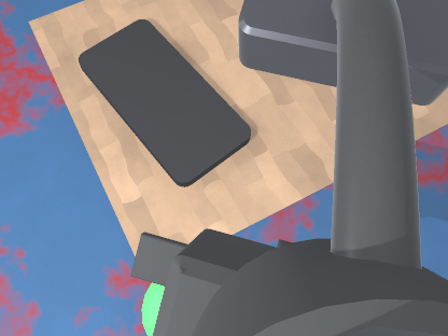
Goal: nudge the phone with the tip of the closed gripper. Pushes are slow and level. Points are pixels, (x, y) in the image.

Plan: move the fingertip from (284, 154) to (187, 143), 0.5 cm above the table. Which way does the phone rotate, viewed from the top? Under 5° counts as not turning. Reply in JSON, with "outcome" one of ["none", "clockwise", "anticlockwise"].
{"outcome": "clockwise"}

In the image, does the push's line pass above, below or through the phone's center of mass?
Below it

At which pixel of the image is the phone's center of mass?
(161, 96)
